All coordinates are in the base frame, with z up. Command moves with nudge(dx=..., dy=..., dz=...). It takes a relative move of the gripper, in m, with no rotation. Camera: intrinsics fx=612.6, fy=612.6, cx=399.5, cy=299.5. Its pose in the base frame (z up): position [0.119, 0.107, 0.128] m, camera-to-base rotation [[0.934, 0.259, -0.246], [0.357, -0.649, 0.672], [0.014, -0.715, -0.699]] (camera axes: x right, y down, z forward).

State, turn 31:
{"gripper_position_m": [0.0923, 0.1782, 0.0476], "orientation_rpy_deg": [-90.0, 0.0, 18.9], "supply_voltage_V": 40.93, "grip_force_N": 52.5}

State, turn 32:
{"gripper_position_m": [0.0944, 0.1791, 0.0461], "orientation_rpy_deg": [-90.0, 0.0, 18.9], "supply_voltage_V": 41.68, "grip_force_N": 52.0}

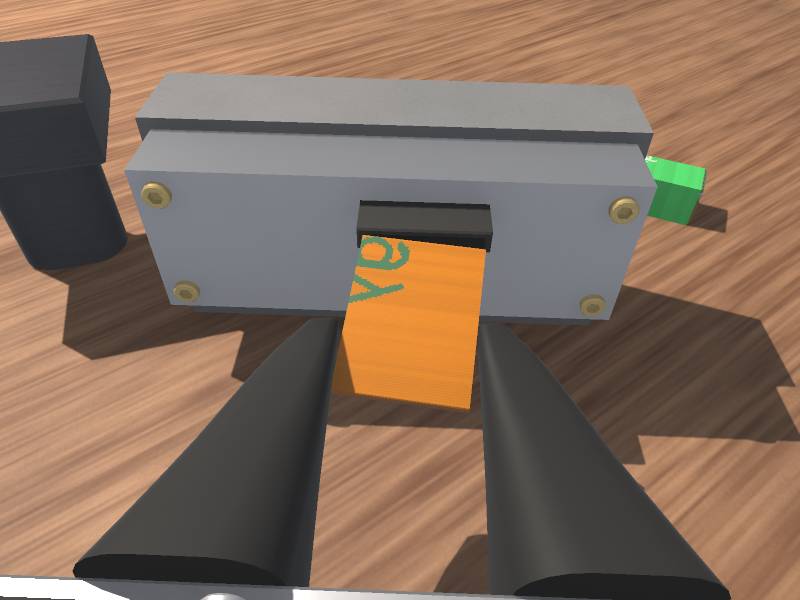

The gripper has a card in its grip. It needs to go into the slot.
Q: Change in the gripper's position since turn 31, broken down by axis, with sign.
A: [0.0021, 0.0009, -0.0015]
